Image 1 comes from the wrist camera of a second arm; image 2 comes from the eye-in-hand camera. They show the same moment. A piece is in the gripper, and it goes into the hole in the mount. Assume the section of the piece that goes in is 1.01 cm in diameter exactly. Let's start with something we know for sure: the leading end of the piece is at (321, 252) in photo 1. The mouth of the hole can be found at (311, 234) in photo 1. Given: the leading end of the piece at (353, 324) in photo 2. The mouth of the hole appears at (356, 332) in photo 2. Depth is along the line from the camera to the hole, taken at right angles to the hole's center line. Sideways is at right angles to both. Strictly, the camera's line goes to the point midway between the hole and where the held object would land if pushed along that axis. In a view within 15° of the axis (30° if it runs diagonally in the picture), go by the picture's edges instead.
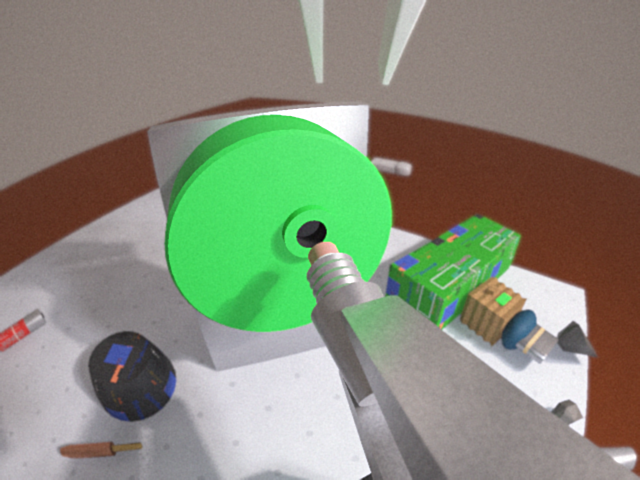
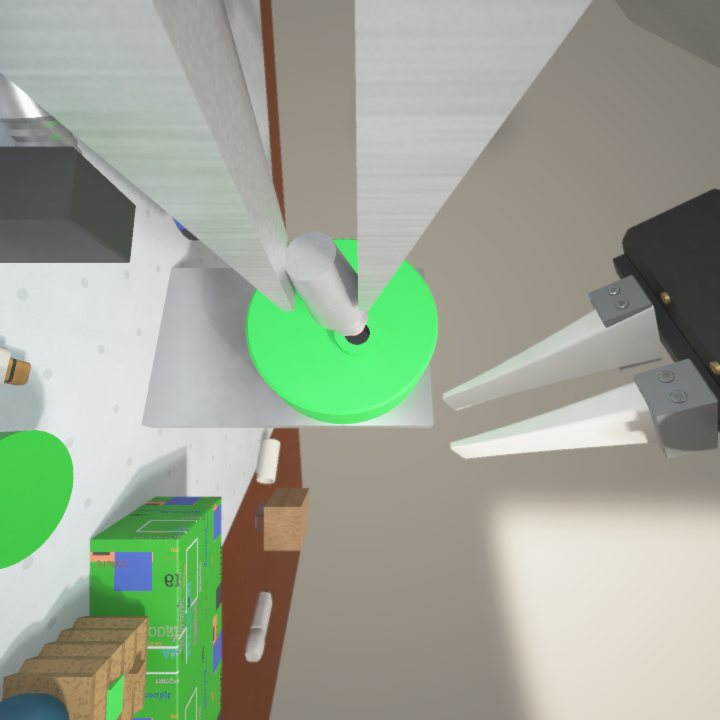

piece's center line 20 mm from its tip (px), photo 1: (343, 299)
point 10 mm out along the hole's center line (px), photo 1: (320, 249)
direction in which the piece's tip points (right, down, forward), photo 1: [-0.33, -0.68, 0.65]
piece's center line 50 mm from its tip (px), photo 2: (310, 258)
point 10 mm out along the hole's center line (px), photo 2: (356, 323)
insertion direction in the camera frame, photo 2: [0.00, 0.32, 0.95]
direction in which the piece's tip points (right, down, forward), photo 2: [0.23, 0.30, 0.93]
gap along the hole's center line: 10 mm
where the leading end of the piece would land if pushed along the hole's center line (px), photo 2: (353, 333)
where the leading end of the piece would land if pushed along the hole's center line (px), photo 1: (313, 237)
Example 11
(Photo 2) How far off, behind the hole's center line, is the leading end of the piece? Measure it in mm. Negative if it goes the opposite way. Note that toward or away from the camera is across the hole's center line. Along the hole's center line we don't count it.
0
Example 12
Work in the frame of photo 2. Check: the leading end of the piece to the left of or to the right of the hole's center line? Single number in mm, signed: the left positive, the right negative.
1
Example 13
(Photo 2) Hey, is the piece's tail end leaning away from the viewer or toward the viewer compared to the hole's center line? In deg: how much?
0°
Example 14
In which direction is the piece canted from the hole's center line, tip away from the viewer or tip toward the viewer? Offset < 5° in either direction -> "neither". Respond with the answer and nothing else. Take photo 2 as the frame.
neither
